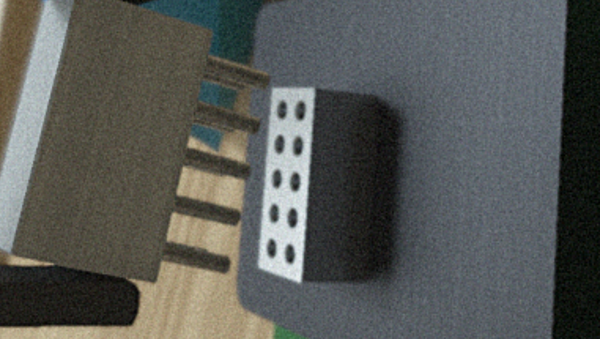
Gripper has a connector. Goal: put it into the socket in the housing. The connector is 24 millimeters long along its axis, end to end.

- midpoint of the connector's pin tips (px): (234, 170)
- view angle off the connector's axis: 61°
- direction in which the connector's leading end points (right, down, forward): [0.88, 0.27, 0.38]
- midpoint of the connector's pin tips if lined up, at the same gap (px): (151, 171)

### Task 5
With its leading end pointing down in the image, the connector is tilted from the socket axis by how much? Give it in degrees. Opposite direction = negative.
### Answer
+9

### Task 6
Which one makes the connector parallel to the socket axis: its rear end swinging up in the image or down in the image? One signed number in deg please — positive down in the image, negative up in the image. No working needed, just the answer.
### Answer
+9

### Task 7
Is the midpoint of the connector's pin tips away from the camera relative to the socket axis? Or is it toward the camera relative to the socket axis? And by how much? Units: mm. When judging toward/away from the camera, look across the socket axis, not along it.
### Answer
toward, 24 mm

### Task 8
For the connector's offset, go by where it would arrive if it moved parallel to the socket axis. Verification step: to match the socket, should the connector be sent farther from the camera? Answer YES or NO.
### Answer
YES

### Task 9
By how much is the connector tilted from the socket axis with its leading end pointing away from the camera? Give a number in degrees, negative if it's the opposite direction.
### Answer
+1
